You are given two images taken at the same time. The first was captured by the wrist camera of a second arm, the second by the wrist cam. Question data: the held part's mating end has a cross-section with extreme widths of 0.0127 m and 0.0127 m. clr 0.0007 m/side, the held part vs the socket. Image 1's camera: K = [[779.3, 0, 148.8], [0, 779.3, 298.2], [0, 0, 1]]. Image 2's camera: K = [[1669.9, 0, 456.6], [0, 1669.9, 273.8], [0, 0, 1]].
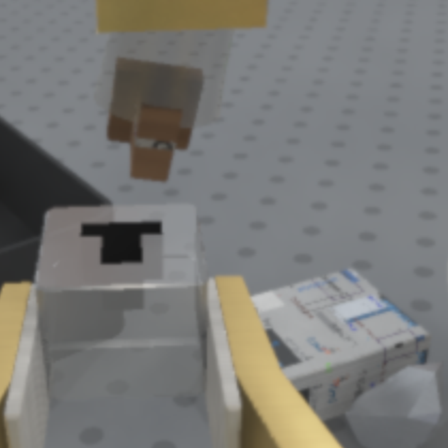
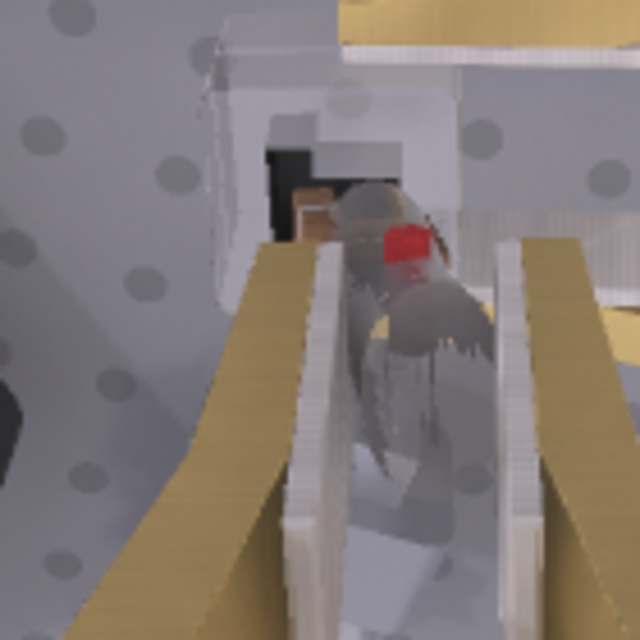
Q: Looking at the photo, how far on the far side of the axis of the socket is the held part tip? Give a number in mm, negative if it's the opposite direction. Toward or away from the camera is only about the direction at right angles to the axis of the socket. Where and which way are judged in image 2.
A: -5.1

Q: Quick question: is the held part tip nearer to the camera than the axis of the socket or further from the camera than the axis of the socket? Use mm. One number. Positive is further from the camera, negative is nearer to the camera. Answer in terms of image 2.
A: -5.1

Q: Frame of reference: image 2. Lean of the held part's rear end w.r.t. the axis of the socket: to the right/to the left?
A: Right

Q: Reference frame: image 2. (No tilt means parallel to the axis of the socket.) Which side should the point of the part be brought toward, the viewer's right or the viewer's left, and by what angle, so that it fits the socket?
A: The viewer's right, 10°

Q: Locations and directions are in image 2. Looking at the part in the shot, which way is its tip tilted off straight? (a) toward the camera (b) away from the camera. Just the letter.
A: b

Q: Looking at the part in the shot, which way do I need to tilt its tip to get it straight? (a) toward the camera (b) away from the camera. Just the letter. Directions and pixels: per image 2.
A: a

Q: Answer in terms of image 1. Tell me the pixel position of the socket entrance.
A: [121, 242]

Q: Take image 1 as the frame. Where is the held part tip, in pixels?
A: [147, 156]

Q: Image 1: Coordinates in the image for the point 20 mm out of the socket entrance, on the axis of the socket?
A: [116, 127]

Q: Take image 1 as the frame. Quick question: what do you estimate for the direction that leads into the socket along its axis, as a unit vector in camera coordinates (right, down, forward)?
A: [0.02, 0.83, 0.56]

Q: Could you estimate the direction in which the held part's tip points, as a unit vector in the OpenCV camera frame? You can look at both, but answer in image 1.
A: [-0.16, 0.69, 0.70]

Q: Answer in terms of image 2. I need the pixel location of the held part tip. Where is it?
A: [361, 246]

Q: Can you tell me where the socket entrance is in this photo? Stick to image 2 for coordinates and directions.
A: [335, 207]

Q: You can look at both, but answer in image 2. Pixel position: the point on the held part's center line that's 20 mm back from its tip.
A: [397, 319]

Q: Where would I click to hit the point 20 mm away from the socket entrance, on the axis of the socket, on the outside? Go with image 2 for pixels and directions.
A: [323, 304]

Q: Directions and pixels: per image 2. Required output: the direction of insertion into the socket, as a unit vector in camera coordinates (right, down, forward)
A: [-0.01, -0.50, 0.87]

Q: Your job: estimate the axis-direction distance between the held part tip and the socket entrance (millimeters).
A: 16.9

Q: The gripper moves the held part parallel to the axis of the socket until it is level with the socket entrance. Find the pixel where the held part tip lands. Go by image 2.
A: [368, 168]

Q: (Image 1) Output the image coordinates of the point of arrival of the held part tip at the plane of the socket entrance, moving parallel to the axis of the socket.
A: [149, 252]
